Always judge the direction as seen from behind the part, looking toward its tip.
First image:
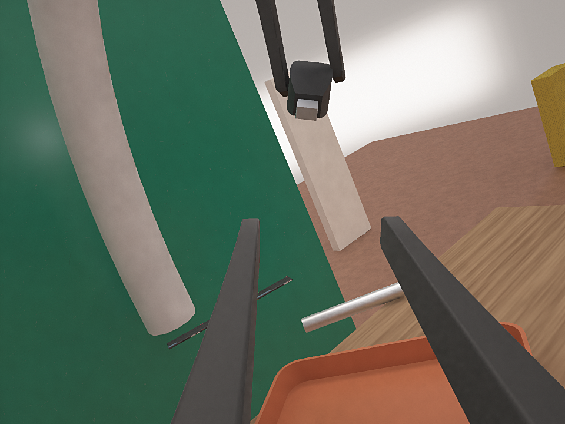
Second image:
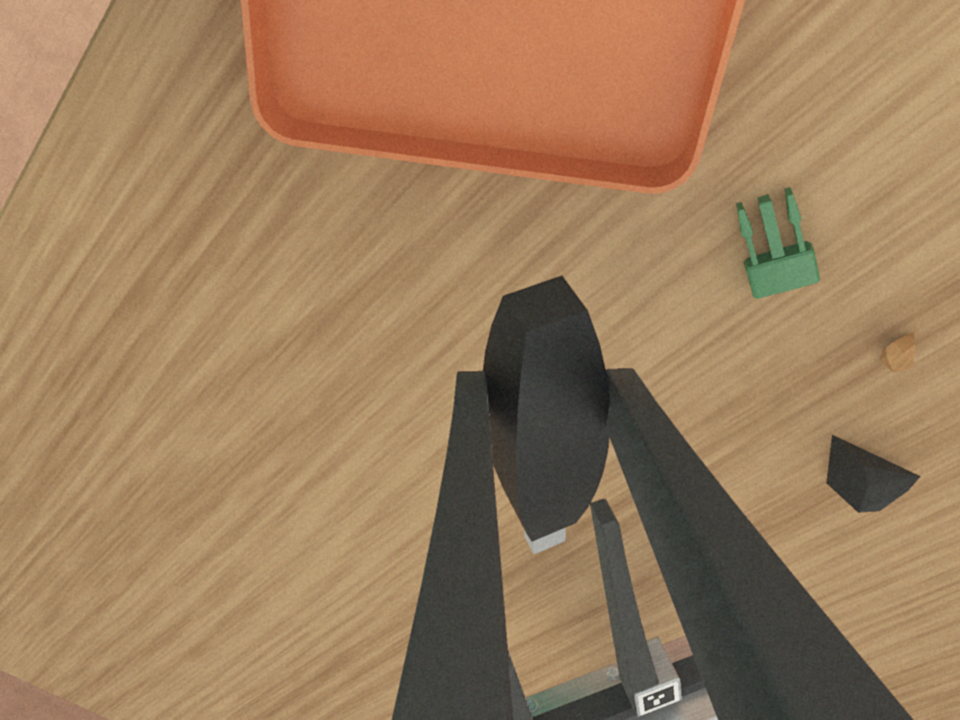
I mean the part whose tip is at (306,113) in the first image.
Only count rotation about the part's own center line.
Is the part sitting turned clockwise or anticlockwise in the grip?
anticlockwise
